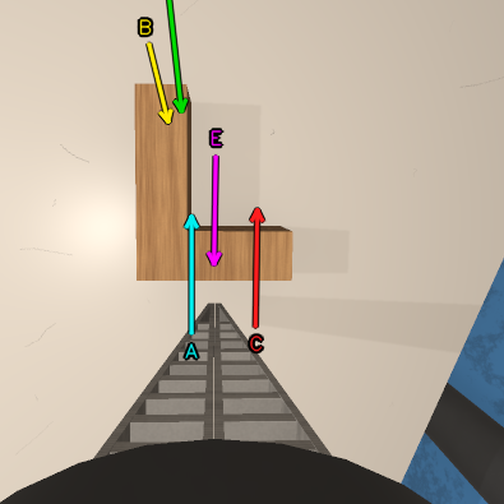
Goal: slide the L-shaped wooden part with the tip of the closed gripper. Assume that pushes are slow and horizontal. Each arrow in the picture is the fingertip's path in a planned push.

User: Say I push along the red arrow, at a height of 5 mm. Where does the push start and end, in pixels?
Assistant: From (255, 326) to (257, 210)

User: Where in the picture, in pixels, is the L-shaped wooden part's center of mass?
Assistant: (191, 209)

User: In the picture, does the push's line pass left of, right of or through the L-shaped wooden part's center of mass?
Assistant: Right of it

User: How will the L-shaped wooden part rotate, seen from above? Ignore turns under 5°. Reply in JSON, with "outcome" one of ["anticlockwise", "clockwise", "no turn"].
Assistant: {"outcome": "anticlockwise"}
